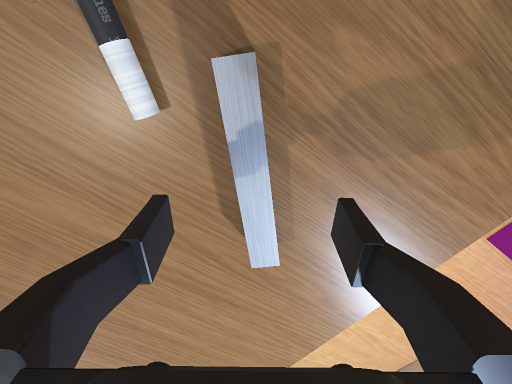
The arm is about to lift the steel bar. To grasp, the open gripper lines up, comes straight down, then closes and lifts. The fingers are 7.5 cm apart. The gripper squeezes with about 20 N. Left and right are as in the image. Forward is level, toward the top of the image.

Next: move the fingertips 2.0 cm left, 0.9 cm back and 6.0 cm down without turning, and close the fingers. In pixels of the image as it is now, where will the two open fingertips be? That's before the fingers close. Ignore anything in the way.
(170, 176) and (279, 178)

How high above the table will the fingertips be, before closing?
1.1 cm

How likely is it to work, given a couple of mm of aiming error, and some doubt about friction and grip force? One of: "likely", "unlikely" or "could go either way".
likely
